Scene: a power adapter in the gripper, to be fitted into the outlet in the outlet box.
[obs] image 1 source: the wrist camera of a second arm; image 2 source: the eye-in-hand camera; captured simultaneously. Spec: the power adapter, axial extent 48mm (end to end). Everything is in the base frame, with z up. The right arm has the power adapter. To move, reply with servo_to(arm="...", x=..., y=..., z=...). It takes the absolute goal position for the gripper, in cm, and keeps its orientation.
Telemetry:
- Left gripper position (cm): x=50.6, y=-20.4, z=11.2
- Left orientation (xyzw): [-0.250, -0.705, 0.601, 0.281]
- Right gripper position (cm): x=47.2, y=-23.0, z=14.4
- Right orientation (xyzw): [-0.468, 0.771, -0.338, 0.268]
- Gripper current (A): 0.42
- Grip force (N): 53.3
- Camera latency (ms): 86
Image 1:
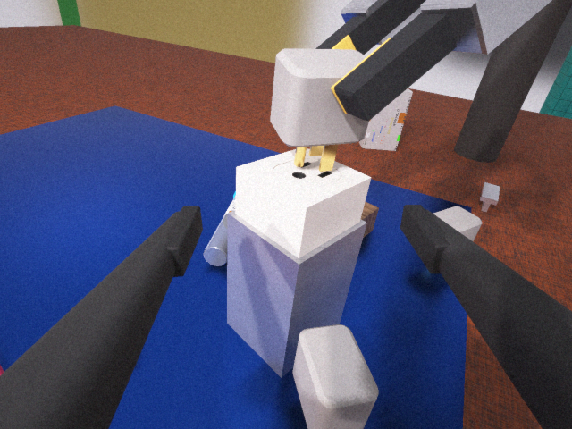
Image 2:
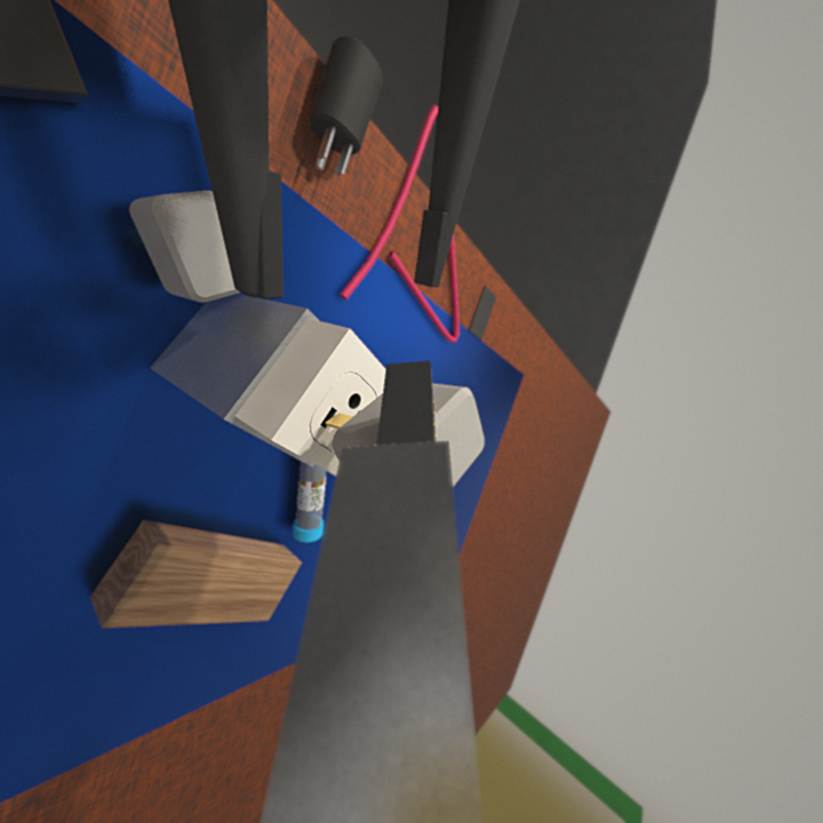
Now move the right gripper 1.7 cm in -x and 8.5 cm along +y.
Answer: servo_to(arm="right", x=45.5, y=-14.5, z=14.4)
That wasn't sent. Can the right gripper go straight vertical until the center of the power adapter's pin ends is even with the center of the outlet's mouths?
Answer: servo_to(arm="right", x=47.2, y=-23.0, z=14.1)
